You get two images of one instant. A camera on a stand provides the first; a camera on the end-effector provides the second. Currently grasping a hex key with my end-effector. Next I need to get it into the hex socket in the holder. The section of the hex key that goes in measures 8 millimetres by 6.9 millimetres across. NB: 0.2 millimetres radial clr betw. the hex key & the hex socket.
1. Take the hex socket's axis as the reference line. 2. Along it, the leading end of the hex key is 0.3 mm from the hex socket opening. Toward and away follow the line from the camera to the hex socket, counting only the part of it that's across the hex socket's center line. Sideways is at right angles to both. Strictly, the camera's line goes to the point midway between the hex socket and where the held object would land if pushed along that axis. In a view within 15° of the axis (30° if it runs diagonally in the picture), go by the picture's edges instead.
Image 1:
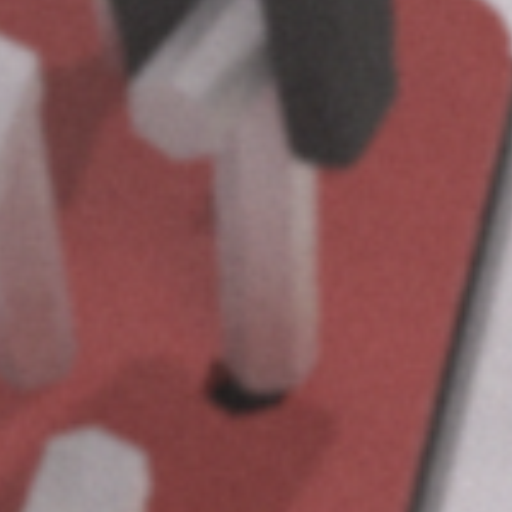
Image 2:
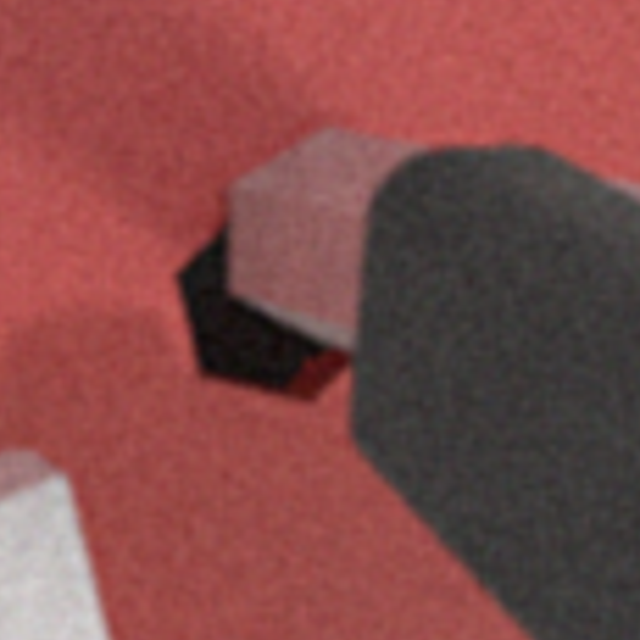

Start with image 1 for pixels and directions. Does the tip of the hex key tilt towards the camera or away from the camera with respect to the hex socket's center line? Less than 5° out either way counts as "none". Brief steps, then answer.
If it were straight, the hex key would be seen about 43° from end-on
It's seen about 43° from end-on
Its tail end leans 43 - 43 = 0°
So: none
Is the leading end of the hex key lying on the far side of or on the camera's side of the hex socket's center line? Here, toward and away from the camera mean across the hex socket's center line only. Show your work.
Image 1: tip at (270, 364), hex socket at (245, 383)
Image 2: tip at (320, 233), hex socket at (283, 299)
Let g be the gap along the axis, d the offset away from image 1's camera, and s the offset to the right in image 1
s ≈ 2.3 mm
In image 1 it looks 1.3 mm out along the axis: 0.67 g + 0.74 d = 1.3
In image 2 it looks 0.0 mm out along the axis: 0.32 g - 0.81 d + 0.49 s = 0.0
Solving: g = 0.3 mm, d = 1.5 mm
So: Far side
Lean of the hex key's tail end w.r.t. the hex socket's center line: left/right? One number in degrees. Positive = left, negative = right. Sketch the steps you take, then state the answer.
Tip at (270, 364)
30 mm back along its center line: (262, 108)
If it were straight, that would be at (244, 112)
The difference has a component of 18.7 px right
At about 12.69 px/mm, that's 18.7 / 12.69 = 1.5 mm
Its tail end leans asin(1.5 / 30) = 3° that way, so its tip points left
So: -3
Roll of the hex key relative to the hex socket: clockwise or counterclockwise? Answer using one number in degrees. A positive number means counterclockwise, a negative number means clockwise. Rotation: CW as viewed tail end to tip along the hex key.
-14
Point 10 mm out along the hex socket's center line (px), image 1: (236, 303)
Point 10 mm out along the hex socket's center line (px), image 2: (372, 340)
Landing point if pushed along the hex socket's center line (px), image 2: (318, 232)
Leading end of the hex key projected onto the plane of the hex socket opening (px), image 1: (270, 367)
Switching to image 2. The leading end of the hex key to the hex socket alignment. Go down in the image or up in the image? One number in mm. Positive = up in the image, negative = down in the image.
-2.8
